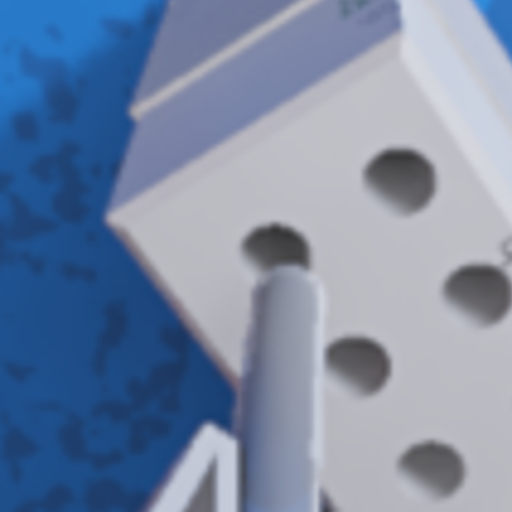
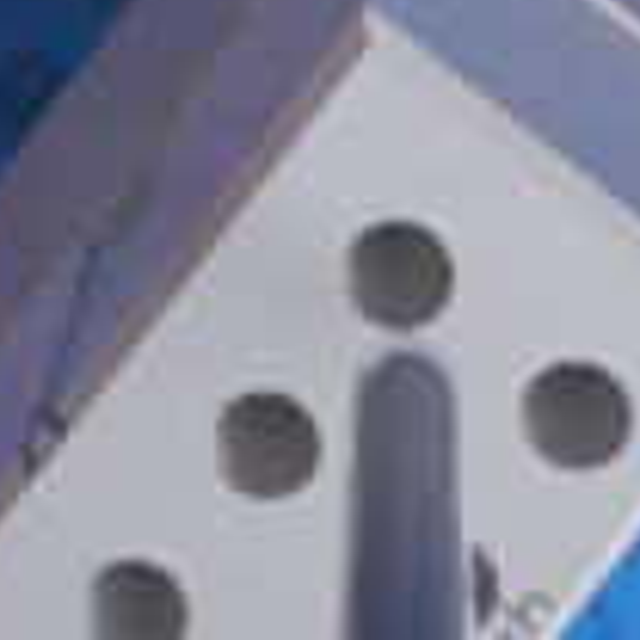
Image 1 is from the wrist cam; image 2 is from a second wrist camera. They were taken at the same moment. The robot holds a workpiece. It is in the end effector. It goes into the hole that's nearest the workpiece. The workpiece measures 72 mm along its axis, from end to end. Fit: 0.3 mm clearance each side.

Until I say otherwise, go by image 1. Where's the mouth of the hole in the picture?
(274,257)
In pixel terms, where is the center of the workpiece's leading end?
(288,295)
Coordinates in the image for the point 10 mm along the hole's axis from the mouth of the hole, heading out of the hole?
(272,292)
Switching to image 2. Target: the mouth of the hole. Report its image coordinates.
(398,275)
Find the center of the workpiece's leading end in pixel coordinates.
(408,386)
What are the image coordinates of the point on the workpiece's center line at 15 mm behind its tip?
(406,519)
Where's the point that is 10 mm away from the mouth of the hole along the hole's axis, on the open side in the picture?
(394,348)
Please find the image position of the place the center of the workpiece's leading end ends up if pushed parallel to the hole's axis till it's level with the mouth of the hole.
(411,296)
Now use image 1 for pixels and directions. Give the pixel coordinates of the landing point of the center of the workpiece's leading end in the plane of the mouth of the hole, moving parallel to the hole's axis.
(290,254)
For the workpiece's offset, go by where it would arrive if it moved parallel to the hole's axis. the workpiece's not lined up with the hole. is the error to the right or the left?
to the right
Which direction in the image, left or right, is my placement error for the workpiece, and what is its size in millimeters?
Right, 1.9 mm
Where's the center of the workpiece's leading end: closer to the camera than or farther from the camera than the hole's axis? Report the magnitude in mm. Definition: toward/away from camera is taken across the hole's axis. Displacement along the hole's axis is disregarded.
0.6 mm closer
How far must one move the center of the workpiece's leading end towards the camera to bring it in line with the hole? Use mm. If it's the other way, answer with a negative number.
-0.6
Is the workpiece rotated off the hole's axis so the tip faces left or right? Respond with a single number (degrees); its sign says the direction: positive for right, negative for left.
+1
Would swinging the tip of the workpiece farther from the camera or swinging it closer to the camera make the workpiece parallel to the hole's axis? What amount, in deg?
1° closer
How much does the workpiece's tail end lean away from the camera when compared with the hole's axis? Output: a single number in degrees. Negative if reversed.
-1
